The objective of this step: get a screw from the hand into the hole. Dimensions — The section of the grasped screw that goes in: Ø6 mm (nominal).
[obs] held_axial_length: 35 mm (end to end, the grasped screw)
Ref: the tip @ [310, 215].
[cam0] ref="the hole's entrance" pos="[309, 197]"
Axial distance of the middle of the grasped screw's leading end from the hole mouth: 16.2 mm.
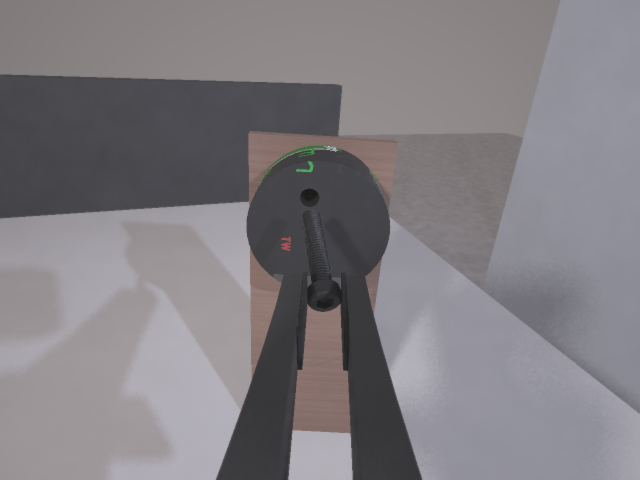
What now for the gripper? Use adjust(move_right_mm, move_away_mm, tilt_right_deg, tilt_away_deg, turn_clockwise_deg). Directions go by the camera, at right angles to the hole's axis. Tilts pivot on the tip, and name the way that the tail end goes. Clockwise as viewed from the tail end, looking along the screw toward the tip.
adjust(-1.0, 0.0, -10, -20, 0)
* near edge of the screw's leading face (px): [312, 208]
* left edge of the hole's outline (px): [299, 196]
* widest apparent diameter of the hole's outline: 19 px
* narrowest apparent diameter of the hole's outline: 18 px
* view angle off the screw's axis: 43°
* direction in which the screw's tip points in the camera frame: [-0.13, -0.72, 0.69]
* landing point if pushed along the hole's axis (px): [312, 198]
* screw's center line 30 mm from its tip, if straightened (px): [307, 258]
